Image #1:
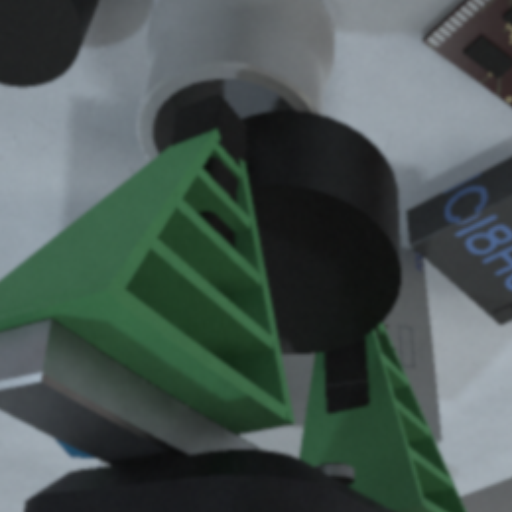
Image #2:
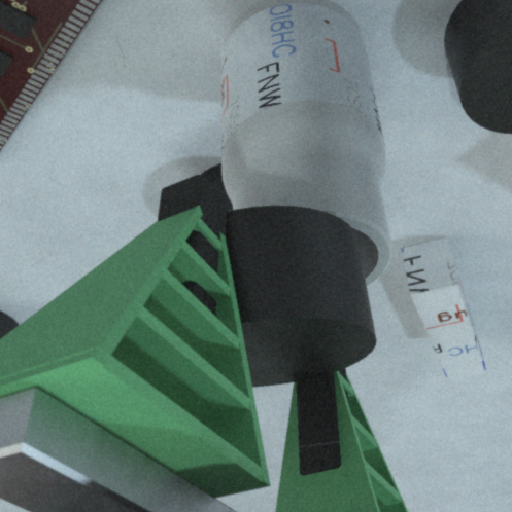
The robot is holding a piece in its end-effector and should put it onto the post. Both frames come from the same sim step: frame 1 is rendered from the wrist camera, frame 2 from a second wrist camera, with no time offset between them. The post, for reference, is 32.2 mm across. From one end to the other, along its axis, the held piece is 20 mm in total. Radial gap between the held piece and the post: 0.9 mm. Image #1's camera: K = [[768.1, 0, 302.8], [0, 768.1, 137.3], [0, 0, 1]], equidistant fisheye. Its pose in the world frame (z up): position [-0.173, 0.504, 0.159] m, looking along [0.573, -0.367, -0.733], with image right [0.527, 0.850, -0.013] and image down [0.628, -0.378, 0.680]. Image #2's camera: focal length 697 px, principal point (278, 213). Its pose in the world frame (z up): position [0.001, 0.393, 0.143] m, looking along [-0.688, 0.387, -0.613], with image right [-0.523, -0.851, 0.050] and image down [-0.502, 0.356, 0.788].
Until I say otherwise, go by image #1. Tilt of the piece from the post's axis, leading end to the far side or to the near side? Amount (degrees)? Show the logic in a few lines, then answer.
If it were straight, the piece would be seen about 47° from end-on
It's seen about 39° from end-on
Its rear end leans 47 - 39 = 8° to the near side, so its leading end points to the far side
Answer: 8° to the far side
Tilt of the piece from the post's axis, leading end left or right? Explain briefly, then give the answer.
Leading end at (292, 199)
10 mm back along its center line: (287, 236)
If it were straight, that would be at (291, 243)
The difference has a component of 4.5 px left
At about 6.08 px/mm, that's 4.5 / 6.08 = 0.7 mm
Its rear end leans asin(0.7 / 10) = 4° that way, so its leading end points right
Answer: Right
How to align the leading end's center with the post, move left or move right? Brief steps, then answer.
Leading end at (292, 199), post at (229, 139)
Gap along the axis ≈ 4.4 mm
Pushed straight on, it lands at (293, 181)
Its miss has a component of 67.3 px right
Scale that way ≈ 5.76 px/mm
Offset = 67.3 / 5.76 = 11.7 mm
Answer: Left
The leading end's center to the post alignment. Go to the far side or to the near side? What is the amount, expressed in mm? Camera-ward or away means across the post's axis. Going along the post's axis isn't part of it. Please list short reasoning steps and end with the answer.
Image #1: leading end at (292, 199), post at (229, 139)
Image #2: leading end at (259, 254), post at (313, 262)
Let g be the gap along the axis, d the offset away from image #1's camera, and s the offset to the right in image #1
s ≈ 11.7 mm
In image #1 it looks 8.9 mm out along the axis: 0.69 g + 0.73 d - 0.05 s = 8.9
In image #2 it looks -2.4 mm out along the axis: 0.83 g - 0.54 d - 0.1 s = -2.4
Solving: g = 4.3 mm, d = 8.9 mm
Answer: 8.9 mm to the near side
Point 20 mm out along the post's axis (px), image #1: (218, 229)
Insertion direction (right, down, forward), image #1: [0.01, -0.68, 0.73]
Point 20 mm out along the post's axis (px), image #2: (322, 352)
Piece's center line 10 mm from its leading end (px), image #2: (264, 304)
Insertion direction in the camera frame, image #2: [-0.05, -0.79, 0.61]
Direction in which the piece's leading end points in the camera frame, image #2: [-0.11, -0.87, 0.48]
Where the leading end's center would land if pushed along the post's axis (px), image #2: (258, 235)
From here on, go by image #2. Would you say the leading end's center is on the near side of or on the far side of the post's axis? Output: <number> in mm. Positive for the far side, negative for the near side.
-10.5
